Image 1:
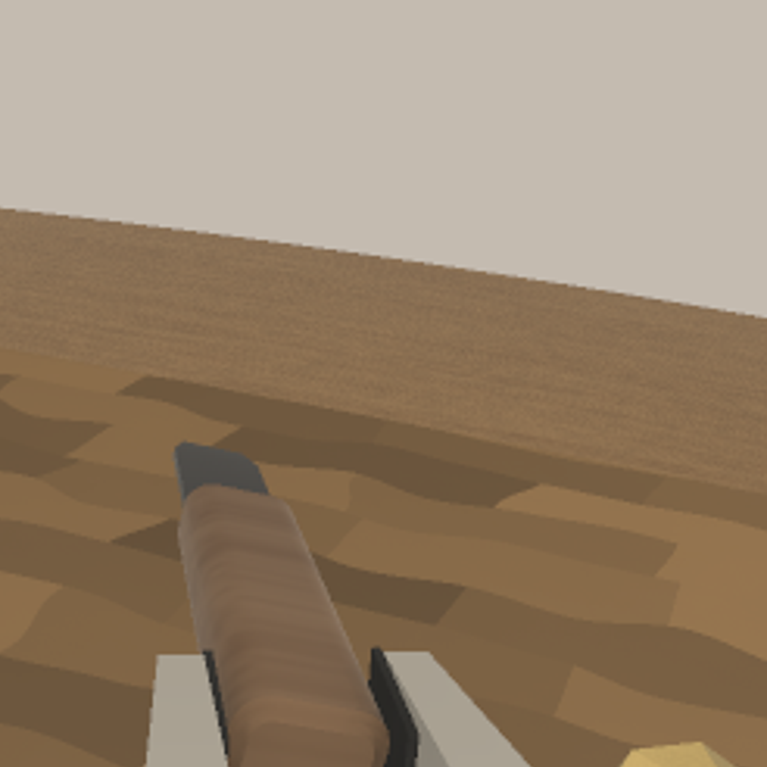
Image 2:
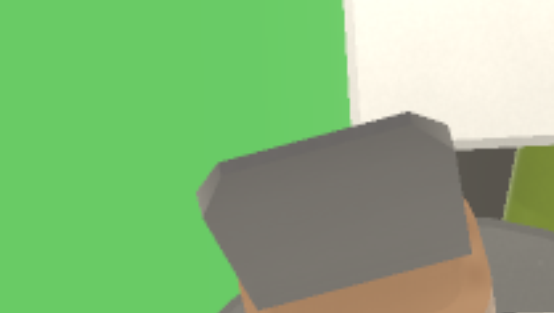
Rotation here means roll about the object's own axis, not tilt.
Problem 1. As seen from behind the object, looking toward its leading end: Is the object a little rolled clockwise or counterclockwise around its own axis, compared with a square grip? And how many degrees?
Clockwise, 12.0°
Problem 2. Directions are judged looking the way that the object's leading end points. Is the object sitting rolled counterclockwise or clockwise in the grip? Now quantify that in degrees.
Clockwise, 12.0°
